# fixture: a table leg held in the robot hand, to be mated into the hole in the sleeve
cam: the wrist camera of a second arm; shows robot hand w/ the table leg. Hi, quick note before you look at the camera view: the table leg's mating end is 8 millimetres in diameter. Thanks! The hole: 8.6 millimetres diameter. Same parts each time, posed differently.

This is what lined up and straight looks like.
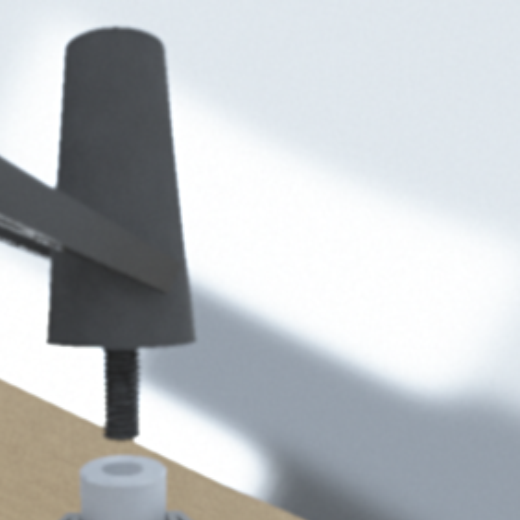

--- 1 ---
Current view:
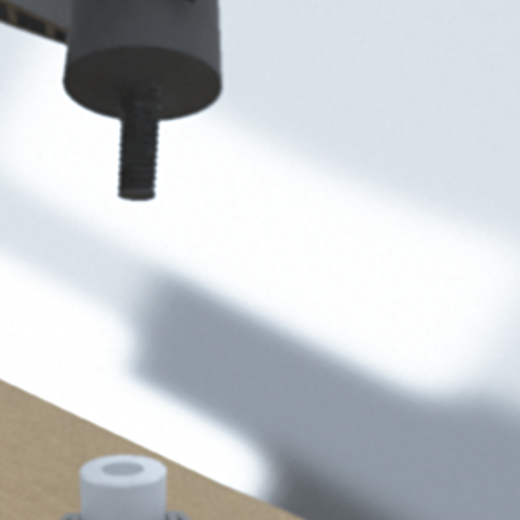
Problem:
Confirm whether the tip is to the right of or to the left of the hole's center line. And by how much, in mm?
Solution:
3.5 mm right
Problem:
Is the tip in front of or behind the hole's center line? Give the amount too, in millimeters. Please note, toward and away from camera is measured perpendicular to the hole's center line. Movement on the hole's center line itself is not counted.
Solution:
0.3 mm behind
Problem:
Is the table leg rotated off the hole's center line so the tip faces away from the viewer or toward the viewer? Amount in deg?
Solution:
4 degrees toward
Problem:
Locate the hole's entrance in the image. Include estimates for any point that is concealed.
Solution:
(122, 468)
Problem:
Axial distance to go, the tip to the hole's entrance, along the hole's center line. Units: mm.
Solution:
51.9 mm

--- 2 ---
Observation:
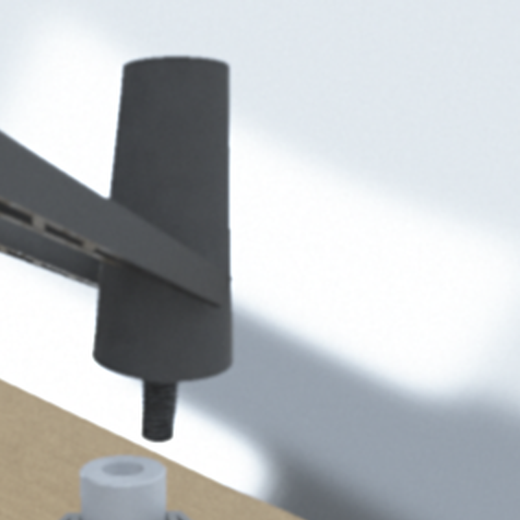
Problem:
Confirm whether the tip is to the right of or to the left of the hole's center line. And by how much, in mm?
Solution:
7.3 mm right
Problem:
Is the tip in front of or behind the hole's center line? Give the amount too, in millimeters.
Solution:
10.1 mm behind
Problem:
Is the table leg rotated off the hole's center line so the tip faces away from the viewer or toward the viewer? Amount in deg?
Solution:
13 degrees away
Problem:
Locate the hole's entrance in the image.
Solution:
(122, 468)
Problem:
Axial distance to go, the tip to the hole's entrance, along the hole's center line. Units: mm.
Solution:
3.7 mm

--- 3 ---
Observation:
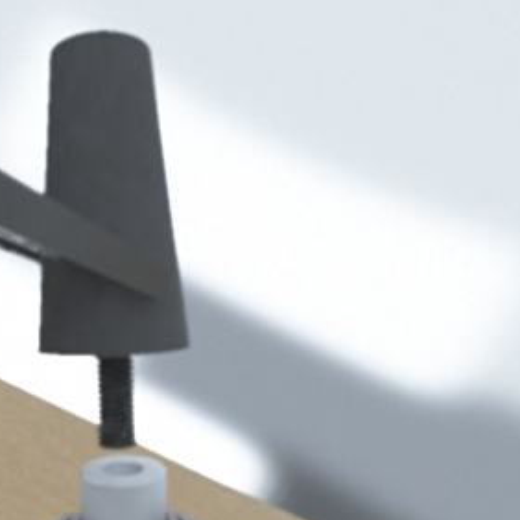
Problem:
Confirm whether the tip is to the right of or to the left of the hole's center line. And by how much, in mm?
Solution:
0.9 mm left
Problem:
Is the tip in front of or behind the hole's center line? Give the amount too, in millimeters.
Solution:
1.9 mm in front
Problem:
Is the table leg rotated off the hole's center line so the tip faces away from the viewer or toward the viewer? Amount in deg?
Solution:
1 degree toward
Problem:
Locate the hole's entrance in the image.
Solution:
(122, 468)
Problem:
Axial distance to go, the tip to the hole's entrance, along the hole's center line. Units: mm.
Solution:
5.6 mm

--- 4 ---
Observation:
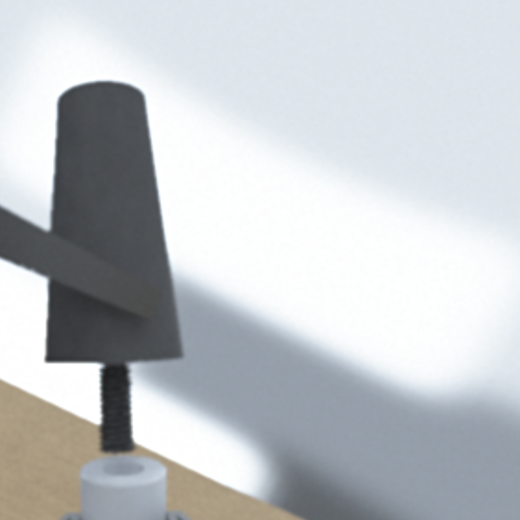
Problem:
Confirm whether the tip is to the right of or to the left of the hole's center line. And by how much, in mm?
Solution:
1.0 mm left
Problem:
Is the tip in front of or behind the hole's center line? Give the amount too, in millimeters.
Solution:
4.5 mm behind
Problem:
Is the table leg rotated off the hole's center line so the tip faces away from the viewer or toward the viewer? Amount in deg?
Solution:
5 degrees toward
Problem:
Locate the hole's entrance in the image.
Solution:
(122, 468)
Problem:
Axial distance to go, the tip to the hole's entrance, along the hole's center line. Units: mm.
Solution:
2.5 mm

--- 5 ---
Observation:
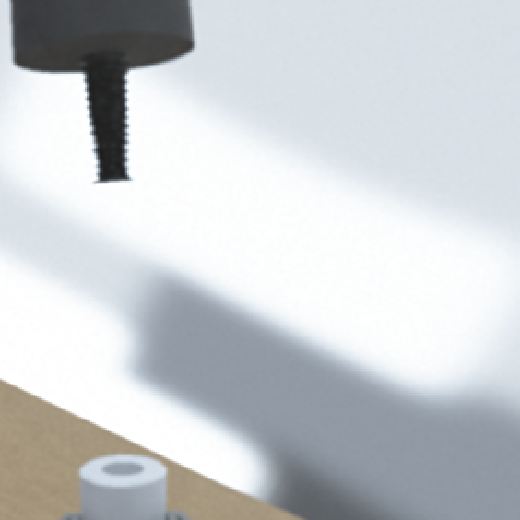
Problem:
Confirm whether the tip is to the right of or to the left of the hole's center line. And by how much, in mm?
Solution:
0.6 mm left
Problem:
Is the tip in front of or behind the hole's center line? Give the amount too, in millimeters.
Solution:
4.9 mm in front
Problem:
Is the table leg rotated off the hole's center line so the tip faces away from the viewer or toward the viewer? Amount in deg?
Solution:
13 degrees away
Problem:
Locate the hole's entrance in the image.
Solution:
(122, 468)
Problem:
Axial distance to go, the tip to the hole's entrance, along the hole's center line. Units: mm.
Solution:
53.5 mm

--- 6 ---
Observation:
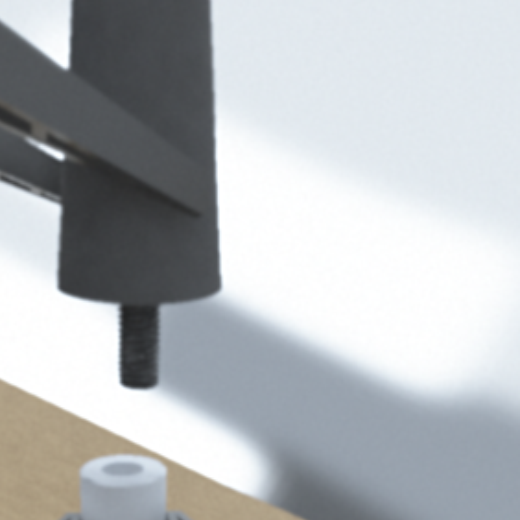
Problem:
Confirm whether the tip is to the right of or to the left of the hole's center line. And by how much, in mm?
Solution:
3.3 mm right
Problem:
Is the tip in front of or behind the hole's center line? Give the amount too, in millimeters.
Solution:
2.8 mm in front
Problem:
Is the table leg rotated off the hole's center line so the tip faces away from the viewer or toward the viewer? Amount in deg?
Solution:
13 degrees away
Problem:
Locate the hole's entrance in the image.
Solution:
(122, 468)
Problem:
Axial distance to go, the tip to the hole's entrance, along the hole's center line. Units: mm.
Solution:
17.8 mm

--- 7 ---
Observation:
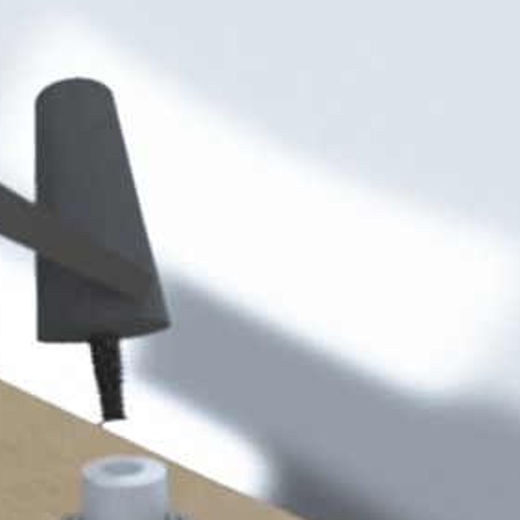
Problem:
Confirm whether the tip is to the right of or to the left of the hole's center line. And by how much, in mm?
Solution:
1.6 mm left
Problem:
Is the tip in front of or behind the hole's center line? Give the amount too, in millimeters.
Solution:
5.3 mm behind
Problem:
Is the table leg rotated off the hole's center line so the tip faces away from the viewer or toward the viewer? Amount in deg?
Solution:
13 degrees toward
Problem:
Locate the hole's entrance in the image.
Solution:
(122, 468)
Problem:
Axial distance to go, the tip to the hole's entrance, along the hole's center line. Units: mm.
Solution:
8.1 mm
